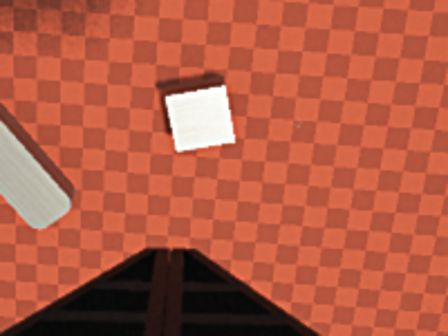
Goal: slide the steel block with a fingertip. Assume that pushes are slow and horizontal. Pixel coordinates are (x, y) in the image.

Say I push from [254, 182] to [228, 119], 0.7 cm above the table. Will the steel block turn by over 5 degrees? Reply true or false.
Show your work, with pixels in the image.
In the image, it goes mostly up.
The center of mass is at [200, 113].
The push's line passes right of the center of mass.
Pushing up, right of the center of mass, turns it counterclockwise.
Answer: true
